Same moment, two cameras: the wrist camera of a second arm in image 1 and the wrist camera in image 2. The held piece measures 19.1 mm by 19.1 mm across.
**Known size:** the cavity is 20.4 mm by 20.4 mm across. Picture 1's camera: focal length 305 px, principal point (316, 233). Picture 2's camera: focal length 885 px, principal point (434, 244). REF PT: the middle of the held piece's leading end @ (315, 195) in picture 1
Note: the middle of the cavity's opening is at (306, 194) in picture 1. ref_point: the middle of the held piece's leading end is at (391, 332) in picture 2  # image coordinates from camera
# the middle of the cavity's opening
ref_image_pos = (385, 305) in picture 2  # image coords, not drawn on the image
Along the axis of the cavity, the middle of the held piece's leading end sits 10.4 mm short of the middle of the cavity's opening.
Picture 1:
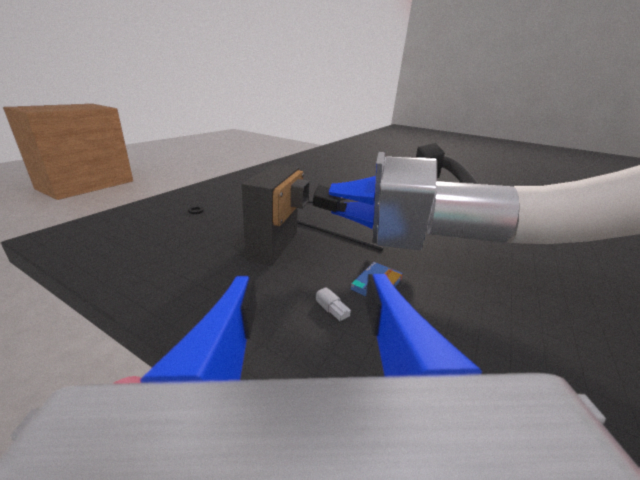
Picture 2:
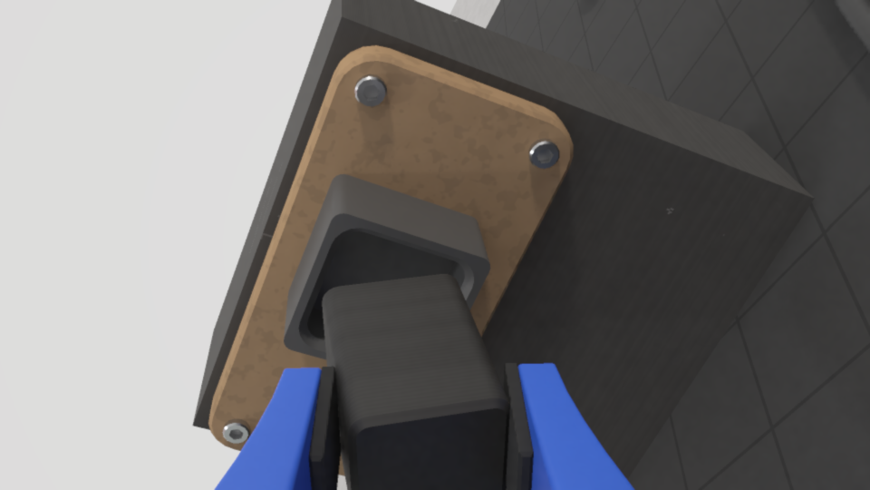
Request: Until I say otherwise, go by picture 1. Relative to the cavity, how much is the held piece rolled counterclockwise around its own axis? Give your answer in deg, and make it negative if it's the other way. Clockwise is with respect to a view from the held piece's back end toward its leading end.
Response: +23

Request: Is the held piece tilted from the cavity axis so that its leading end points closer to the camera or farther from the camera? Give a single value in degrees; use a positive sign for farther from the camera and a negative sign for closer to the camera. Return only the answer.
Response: -3

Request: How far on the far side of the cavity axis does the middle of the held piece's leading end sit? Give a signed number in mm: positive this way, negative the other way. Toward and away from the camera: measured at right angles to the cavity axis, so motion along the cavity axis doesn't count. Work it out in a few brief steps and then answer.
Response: Picture 1: leading end at (315, 195), cavity at (306, 194)
Picture 2: leading end at (391, 332), cavity at (385, 305)
Let g be the gap along the axis, d the offset away from picture 1's camera, and s the offset downward in picture 1
s ≈ -1.2 mm
In picture 1 it looks 10.5 mm out along the axis: 0.97 g + 0.26 d = 10.5
In picture 2 it looks 3.9 mm out along the axis: 0.54 g - 0.58 d + 0.61 s = 3.9
Solving: g = 10.4 mm, d = 1.7 mm
=> +1.7

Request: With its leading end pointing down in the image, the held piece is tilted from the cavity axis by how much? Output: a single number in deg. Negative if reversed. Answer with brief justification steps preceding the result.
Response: Leading end at (315, 195)
20 mm back along its center line: (332, 200)
If it were straight, that would be at (332, 197)
The difference has a component of 2.2 px down in the image
At about 0.91 px/mm, that's 2.2 / 0.91 = 2.4 mm
Its back end leans asin(2.4 / 20) = 7° that way, so its leading end points up in the image
=> -7
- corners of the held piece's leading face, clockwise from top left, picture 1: (318, 184), (317, 195), (312, 205), (313, 194)
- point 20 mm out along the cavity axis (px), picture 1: (323, 197)
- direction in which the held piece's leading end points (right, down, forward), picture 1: [-0.95, -0.29, 0.14]
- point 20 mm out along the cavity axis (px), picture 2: (392, 385)
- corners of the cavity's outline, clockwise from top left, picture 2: (346, 230), (472, 270), (421, 372), (301, 338)
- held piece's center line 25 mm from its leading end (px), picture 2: (427, 457)
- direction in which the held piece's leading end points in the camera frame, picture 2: [-0.22, -0.52, 0.83]
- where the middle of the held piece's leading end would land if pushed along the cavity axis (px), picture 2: (388, 293)
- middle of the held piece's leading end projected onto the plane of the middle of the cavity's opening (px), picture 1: (306, 193)
